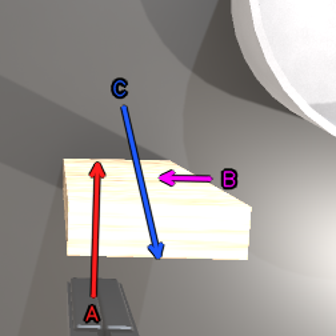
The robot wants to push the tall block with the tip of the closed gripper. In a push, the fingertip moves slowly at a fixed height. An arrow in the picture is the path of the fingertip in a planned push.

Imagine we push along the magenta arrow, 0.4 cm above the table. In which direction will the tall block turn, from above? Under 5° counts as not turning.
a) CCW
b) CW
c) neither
c
